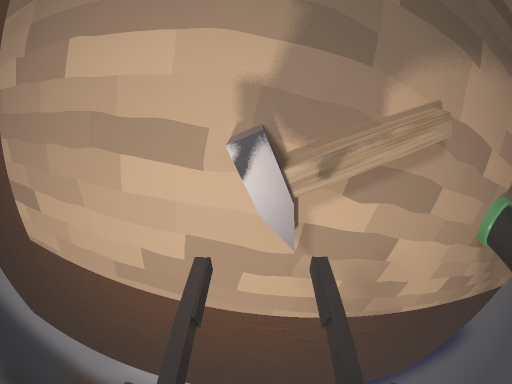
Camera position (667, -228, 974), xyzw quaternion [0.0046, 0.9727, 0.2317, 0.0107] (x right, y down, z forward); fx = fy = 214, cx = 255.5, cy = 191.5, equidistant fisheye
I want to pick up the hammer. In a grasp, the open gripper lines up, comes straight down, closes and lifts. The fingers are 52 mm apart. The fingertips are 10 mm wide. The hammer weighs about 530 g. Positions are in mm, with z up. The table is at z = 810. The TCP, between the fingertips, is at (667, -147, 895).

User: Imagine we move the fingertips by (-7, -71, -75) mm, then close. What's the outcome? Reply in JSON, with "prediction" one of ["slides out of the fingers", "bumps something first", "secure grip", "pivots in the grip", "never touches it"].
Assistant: {"prediction": "never touches it"}
